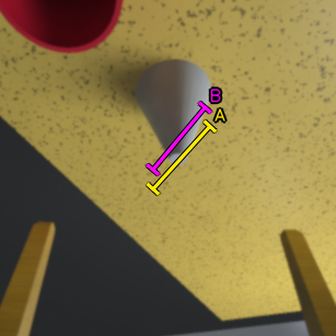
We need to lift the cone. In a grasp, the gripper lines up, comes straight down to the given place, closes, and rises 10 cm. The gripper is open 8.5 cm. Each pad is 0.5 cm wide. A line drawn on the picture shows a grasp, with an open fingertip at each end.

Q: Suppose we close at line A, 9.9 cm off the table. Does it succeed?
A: No.
